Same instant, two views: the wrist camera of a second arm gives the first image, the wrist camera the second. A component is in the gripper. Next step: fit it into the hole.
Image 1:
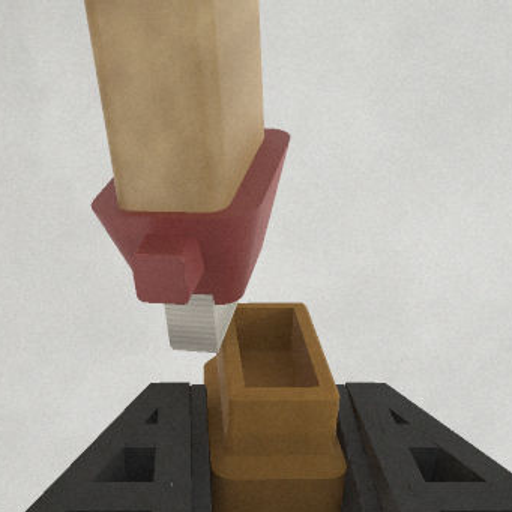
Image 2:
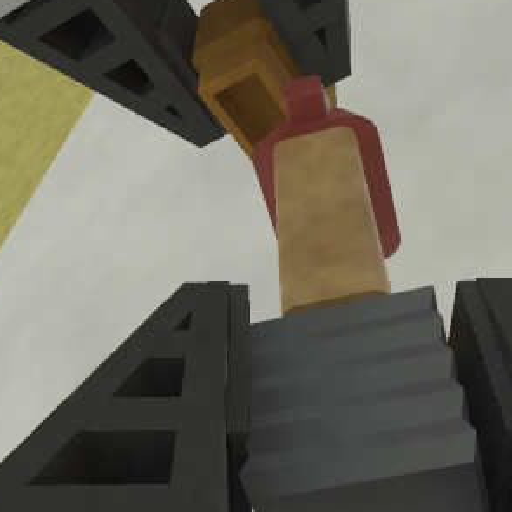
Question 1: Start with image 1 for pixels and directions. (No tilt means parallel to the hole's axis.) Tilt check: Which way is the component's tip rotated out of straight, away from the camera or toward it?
The tip is rotated 6° away from the camera.
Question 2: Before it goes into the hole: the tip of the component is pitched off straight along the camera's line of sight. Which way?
Away from the lens
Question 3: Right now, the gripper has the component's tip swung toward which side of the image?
Right
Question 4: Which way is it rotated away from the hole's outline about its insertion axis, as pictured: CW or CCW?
CW
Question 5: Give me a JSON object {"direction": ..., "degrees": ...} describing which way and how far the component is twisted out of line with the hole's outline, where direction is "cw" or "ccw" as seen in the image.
{"direction": "cw", "degrees": 17}
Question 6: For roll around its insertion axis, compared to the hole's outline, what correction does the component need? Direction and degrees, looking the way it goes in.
Counterclockwise 17°
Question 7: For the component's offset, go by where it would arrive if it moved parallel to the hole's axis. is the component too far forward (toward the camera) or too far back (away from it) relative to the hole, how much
too far back, 4.1 mm
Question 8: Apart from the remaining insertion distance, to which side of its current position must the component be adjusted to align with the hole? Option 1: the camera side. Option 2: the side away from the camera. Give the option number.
1
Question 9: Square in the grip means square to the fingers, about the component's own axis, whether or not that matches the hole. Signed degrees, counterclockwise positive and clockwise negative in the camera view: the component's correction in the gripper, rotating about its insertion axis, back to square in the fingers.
-15°
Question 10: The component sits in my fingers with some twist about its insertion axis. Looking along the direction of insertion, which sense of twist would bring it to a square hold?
Clockwise
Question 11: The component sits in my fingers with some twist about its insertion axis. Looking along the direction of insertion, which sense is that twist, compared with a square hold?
Counterclockwise
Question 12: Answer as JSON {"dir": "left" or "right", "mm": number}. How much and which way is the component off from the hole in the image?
{"dir": "left", "mm": 6.7}
